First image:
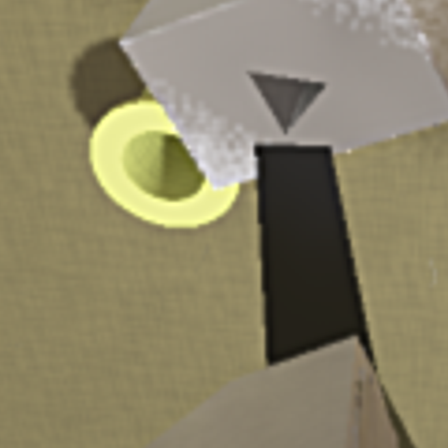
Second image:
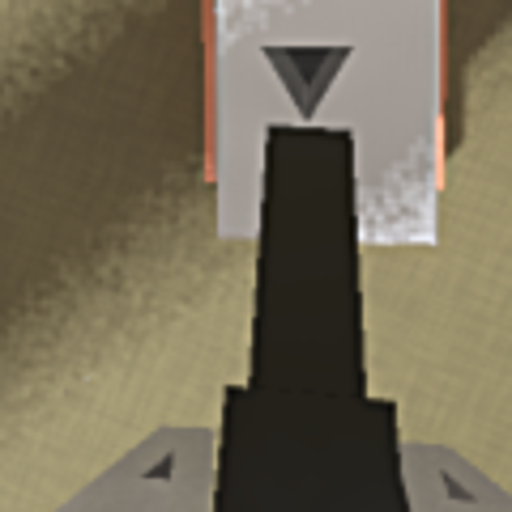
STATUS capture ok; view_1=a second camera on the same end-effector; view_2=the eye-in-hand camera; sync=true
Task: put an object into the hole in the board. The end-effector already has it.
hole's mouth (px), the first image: (286, 97)
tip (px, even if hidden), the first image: (290, 161)
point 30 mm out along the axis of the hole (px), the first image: (231, 235)
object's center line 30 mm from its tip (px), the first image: (308, 309)
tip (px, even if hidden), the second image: (308, 143)
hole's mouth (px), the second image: (306, 72)
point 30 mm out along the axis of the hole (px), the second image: (305, 122)
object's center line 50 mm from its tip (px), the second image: (304, 469)
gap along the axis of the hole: 18.0 mm
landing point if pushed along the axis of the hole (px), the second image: (309, 111)
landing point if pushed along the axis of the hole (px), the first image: (317, 85)

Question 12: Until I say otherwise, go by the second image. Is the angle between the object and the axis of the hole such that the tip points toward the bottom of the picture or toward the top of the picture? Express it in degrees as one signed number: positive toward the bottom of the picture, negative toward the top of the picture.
-20

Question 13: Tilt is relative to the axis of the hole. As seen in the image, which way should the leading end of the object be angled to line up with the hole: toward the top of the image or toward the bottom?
bottom

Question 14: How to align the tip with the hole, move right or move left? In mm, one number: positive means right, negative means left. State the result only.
-0.4

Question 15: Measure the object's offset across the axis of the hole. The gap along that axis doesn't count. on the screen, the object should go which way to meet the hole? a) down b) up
b

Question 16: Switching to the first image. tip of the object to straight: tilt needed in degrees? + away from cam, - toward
-15°

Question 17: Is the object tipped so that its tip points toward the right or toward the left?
Its tip points toward the left.

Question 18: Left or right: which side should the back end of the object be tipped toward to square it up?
Left

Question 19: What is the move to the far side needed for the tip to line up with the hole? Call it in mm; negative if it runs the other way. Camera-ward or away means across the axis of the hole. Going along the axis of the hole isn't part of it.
4.4
